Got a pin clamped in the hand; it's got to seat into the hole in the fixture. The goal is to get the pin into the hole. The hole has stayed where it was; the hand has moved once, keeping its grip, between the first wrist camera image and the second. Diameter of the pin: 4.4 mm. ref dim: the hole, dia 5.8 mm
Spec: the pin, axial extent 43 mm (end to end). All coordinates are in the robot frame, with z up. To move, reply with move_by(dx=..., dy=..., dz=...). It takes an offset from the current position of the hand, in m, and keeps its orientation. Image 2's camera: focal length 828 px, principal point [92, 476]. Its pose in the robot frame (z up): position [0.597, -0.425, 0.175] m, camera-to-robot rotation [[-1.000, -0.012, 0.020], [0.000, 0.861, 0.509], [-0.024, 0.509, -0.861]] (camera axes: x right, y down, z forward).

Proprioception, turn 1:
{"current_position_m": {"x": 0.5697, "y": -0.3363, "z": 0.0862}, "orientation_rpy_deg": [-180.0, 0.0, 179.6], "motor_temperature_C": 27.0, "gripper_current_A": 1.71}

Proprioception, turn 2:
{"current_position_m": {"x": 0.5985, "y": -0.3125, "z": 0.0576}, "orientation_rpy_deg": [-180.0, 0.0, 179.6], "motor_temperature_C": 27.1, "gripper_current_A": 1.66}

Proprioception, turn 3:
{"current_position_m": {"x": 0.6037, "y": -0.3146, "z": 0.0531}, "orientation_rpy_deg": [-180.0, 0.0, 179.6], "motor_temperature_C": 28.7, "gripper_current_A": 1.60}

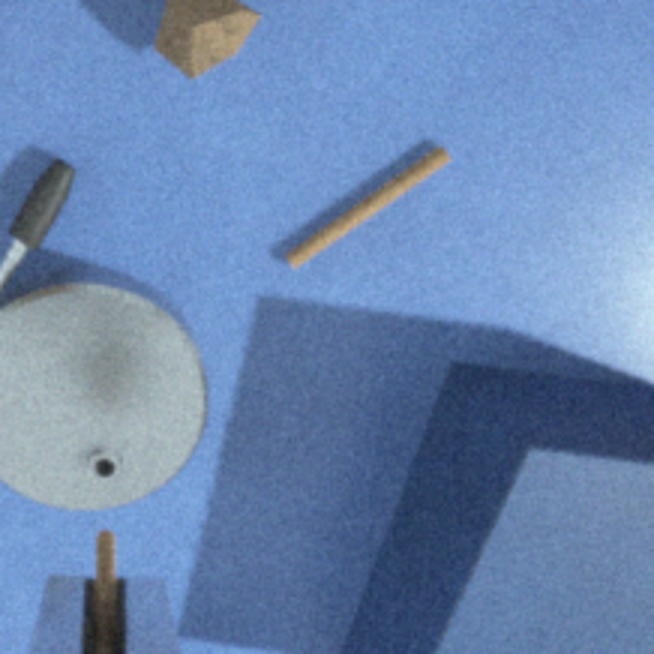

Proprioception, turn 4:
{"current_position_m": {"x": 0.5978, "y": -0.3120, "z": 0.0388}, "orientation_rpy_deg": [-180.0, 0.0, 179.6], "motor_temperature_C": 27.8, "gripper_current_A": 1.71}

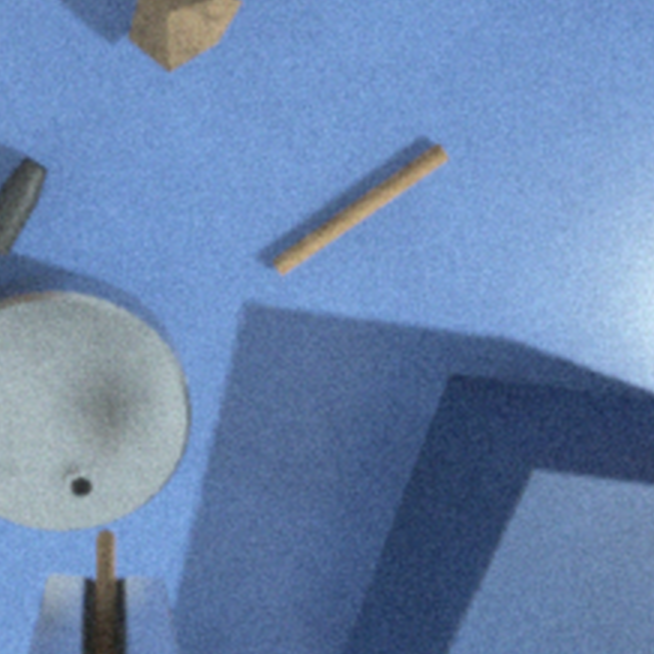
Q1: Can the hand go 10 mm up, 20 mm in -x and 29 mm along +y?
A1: move_by(dx=-0.0200, dy=0.0290, dz=0.0100)
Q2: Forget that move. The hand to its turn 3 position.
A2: move_by(dx=0.0059, dy=-0.0026, dz=0.0143)
